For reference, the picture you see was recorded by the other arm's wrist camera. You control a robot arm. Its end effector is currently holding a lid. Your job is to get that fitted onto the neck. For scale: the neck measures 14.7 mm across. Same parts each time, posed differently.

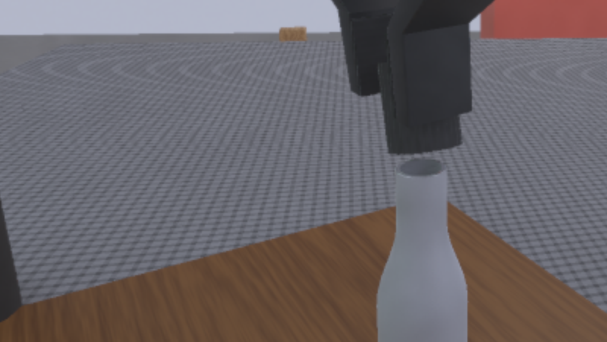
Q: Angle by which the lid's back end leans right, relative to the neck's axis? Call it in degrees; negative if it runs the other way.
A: -6
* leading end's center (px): x=425, y=147
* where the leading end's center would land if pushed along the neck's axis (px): x=425, y=165

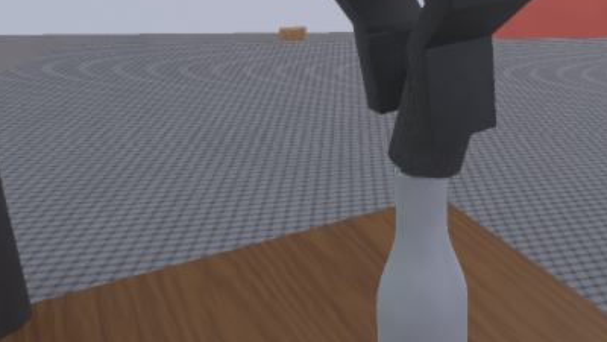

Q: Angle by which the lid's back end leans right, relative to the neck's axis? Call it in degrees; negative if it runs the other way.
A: 14
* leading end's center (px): x=425, y=159
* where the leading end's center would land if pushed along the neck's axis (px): x=425, y=169

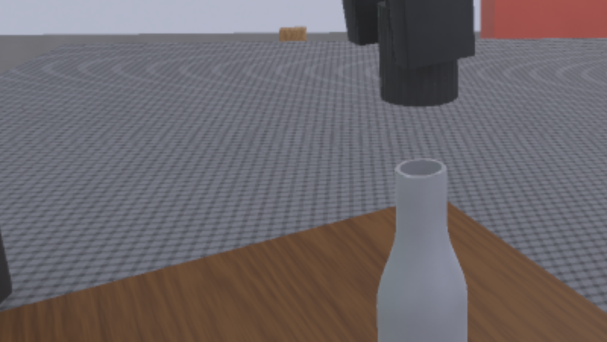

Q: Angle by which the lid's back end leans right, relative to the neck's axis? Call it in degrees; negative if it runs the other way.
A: 0
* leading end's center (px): x=419, y=96
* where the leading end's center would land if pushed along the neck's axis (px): x=420, y=167

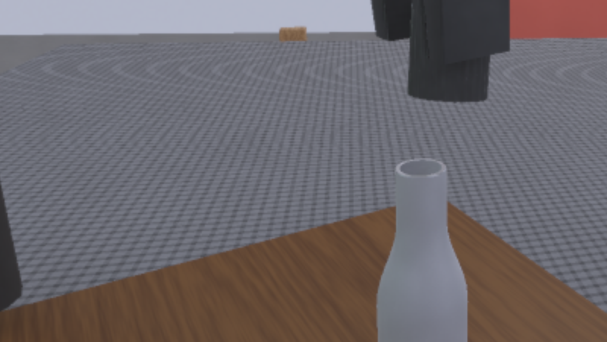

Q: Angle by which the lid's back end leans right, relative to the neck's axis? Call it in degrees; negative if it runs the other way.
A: 3
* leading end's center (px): x=447, y=96
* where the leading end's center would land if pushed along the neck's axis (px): x=447, y=177

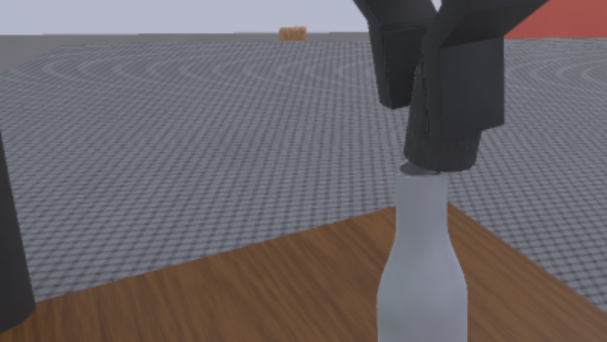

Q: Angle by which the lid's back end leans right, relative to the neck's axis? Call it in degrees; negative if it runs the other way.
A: 9
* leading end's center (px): x=440, y=155
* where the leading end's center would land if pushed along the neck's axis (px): x=440, y=163
